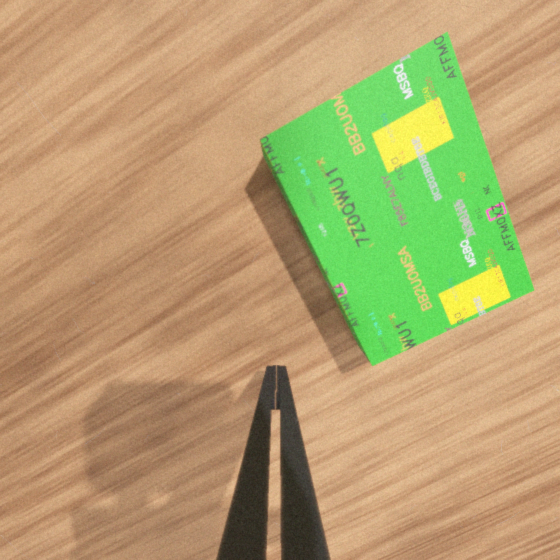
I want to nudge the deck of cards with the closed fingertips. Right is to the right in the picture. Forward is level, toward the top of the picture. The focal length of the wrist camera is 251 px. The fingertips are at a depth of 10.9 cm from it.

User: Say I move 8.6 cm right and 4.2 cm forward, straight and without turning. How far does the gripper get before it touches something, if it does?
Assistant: About 3.3 cm

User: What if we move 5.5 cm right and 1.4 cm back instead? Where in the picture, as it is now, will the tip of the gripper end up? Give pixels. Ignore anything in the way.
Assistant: (399, 396)

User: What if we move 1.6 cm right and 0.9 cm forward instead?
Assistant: (313, 349)

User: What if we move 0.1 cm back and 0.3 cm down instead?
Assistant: (276, 366)
